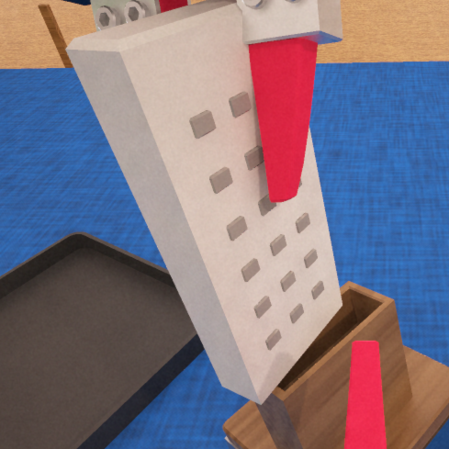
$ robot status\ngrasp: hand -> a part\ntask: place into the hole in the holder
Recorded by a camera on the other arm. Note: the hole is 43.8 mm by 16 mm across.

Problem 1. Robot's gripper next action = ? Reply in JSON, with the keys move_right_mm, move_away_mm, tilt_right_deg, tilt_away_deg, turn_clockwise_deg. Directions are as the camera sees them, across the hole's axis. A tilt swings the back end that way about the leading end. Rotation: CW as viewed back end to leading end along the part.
{"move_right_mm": 10.8, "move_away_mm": 1.5, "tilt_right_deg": -3, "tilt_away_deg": 5, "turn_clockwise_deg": 12}

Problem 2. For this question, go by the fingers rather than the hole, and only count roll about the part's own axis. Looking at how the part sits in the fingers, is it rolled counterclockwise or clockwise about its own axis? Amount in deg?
13° clockwise

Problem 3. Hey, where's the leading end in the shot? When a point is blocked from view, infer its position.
x=287, y=345

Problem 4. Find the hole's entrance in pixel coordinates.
x=320, y=332

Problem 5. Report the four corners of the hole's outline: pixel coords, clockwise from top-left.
x=251, y=366, x=348, y=287, x=382, y=301, x=284, y=390

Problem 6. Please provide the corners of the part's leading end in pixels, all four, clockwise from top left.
x=308, y=300, x=337, y=309, x=261, y=402, x=230, y=387

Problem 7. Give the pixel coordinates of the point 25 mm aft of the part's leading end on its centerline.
x=269, y=285

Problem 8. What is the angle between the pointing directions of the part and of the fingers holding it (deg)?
22

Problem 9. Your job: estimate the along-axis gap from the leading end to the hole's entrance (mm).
1

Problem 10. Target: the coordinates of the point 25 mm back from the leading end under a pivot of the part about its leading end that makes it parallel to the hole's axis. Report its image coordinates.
x=264, y=282

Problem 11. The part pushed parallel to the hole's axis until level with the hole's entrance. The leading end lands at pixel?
x=288, y=347
